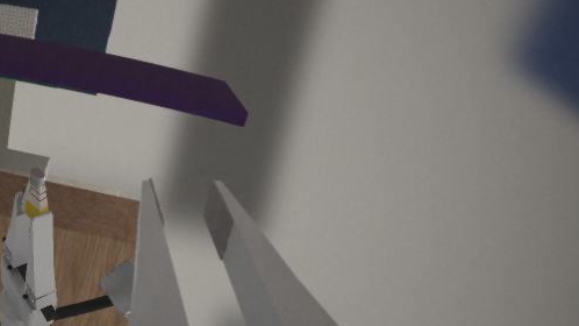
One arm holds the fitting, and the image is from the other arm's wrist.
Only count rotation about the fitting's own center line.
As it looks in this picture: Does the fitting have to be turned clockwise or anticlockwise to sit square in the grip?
clockwise
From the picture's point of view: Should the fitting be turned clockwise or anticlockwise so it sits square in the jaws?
clockwise
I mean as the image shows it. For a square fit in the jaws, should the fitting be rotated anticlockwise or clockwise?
clockwise
